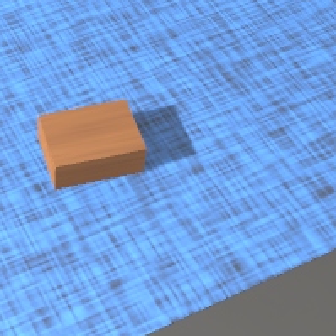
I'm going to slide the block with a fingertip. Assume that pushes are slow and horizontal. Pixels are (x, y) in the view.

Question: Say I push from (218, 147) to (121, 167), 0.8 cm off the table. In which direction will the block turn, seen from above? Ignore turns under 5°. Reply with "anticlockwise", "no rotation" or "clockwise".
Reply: clockwise
